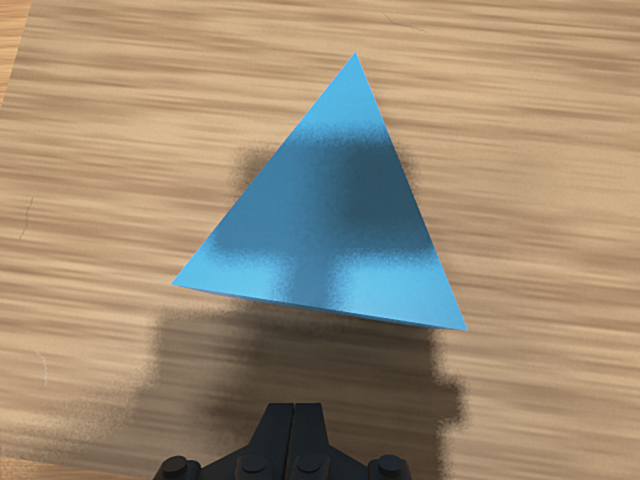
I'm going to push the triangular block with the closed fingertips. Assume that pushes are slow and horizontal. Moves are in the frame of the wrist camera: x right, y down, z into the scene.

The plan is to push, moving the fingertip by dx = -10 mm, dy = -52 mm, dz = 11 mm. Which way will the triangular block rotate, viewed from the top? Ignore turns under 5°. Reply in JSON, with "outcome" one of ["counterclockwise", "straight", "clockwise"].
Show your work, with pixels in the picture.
The push goes from (295, 433) to (260, 228).
In the picture, it goes mostly up.
The center of mass is at (330, 231). Projected to the push's height, it's at (330, 223).
The push's line passes left of the center of mass.
Pushing up, left of the center of mass, turns it clockwise.
Answer: {"outcome": "clockwise"}

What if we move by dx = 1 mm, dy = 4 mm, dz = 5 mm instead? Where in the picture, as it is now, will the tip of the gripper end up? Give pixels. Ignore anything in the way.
(300, 439)

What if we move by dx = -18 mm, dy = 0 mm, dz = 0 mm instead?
(223, 433)

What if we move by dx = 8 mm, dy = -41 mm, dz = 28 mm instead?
(326, 264)
